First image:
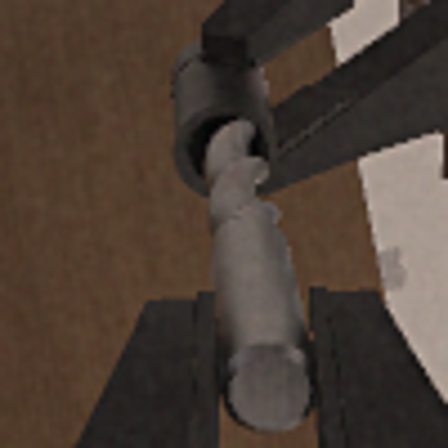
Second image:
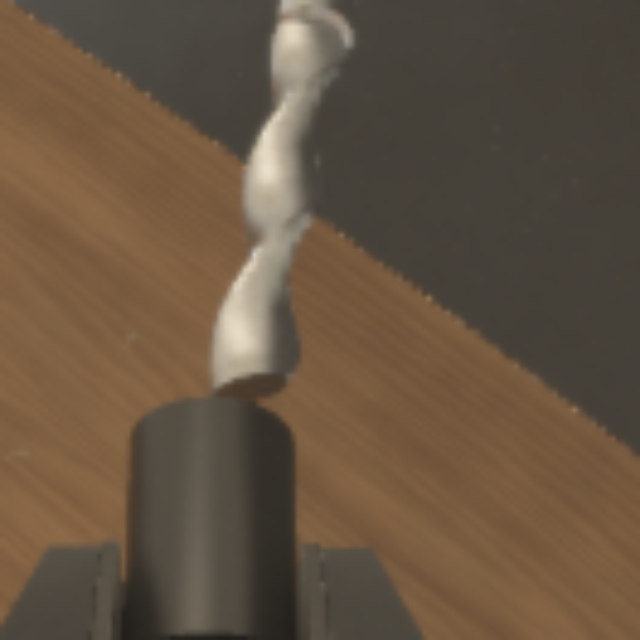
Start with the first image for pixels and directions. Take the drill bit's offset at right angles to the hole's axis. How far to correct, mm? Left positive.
1.2 mm
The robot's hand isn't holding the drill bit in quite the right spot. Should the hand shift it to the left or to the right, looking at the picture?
It should shift it to the left.
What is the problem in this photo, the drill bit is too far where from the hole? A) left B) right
B
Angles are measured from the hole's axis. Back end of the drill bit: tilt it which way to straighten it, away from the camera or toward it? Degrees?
Away from the camera, 8°
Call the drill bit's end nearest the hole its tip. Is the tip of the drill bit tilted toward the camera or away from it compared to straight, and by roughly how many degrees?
Away from the camera, 8°
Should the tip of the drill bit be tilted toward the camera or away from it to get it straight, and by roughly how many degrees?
Toward the camera, 8°
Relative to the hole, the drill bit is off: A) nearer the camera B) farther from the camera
A
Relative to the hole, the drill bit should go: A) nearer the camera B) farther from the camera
B
